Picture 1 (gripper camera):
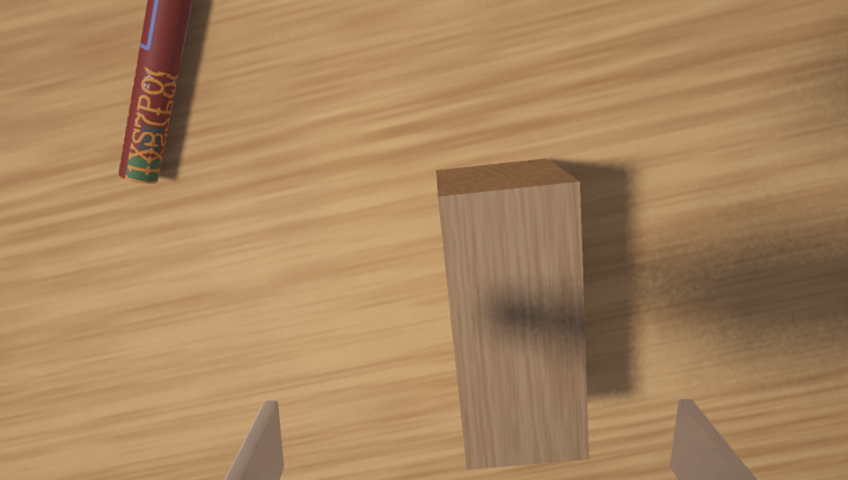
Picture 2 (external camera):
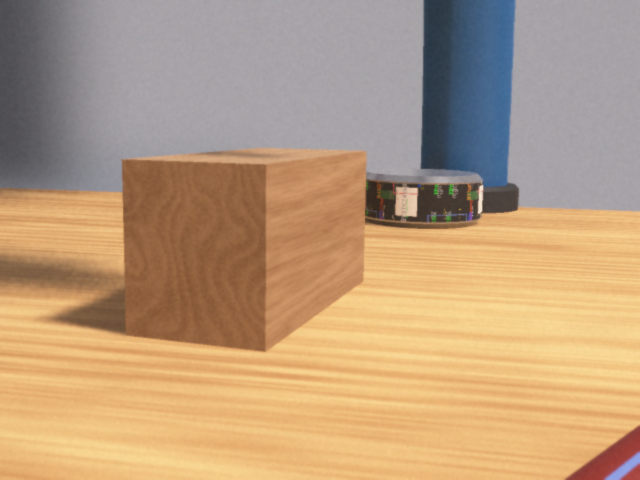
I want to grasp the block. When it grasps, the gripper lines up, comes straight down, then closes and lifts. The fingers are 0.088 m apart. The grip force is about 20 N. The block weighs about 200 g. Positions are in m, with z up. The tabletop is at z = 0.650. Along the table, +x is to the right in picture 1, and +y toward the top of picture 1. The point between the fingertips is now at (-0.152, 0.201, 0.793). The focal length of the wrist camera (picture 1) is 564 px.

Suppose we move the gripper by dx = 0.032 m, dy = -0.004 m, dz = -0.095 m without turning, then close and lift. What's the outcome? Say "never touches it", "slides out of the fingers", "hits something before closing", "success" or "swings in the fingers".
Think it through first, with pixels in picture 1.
Open fingertips: (426, 294) and (654, 292)
Their height above the table: 0.049 m
Way in: clear.
The fingers overlap it by 0.010 m from their tips.
Width at the pads: 0.049 m
Once gripped, the pads press on it head-on.
Weight: about 200 g
Center of mass: (508, 306), 0.014 m horizontally from the middle of where it's gripped
The pads can hold that.
Answer: success

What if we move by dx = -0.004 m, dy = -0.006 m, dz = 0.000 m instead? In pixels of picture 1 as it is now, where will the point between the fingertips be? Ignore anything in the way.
(459, 456)

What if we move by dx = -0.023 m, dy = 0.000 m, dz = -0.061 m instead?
(392, 320)

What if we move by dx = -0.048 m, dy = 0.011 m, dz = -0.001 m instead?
(260, 386)

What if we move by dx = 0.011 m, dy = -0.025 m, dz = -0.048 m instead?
(496, 411)

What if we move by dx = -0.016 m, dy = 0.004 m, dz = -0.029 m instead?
(408, 356)
